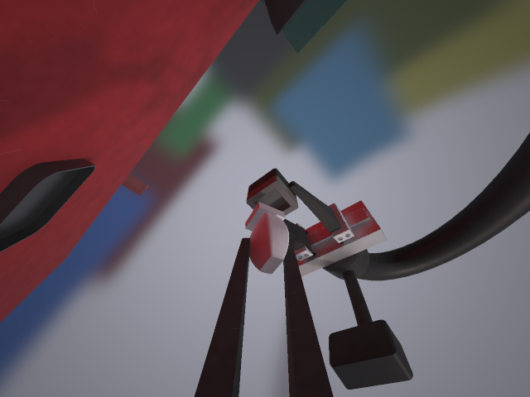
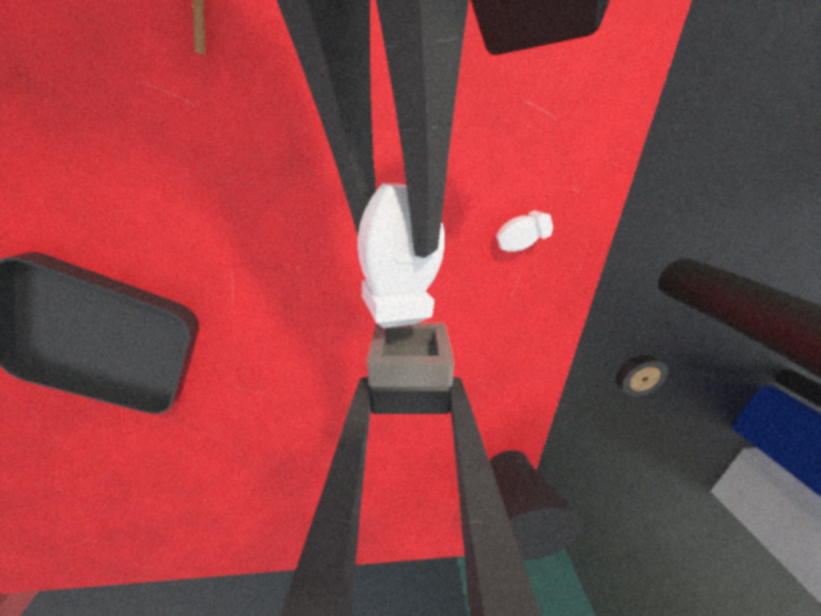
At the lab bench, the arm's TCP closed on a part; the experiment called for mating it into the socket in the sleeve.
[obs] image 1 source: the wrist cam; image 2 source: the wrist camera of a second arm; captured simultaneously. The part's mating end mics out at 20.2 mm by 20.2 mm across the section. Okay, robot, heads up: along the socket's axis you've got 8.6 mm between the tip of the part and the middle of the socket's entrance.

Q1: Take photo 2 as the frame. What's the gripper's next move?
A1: Tilt the part's rear end 5.7° to the left and 2.9° further from the camera, pivoting on its leading end. Twist it 21.7° clockwise, as seen from its rear end. Move the part 6.0 mm to the right and 2.9 mm nearer to the camera. Then guide it straight in.

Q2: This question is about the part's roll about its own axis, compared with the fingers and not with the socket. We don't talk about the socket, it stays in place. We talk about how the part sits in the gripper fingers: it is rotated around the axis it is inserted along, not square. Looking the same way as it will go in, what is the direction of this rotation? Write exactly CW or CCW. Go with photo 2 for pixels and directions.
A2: CW

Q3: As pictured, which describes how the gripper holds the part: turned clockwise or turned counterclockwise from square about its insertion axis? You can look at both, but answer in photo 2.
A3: It's held turned clockwise from square.

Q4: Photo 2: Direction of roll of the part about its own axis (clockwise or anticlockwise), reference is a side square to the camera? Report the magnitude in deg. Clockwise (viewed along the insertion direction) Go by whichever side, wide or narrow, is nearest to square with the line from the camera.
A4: anticlockwise, 21.3°

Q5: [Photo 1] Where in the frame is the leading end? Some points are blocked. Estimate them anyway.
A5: [263, 213]

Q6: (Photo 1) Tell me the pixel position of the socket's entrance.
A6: [272, 204]

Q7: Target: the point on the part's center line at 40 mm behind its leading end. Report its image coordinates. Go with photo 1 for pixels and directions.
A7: [270, 256]

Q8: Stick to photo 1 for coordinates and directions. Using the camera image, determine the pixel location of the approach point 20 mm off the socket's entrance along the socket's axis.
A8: [272, 221]

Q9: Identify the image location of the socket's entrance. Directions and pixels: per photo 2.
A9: [410, 341]

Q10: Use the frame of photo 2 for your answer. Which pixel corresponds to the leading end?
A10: [394, 317]

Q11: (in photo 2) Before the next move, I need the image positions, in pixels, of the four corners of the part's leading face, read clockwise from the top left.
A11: [374, 311], [403, 309], [414, 324], [383, 327]

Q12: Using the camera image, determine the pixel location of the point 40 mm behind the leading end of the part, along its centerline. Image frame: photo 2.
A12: [403, 208]

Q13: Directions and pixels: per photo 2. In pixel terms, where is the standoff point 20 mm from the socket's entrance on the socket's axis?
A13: [410, 292]

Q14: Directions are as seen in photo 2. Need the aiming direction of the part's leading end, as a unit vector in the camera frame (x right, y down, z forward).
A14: [-0.10, 0.88, 0.46]

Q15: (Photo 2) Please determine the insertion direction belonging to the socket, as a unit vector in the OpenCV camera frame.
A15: [0.00, 0.91, 0.42]

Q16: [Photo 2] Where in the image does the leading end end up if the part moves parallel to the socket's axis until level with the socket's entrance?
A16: [394, 337]

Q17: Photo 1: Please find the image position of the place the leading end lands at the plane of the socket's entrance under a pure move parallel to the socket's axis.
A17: [264, 206]
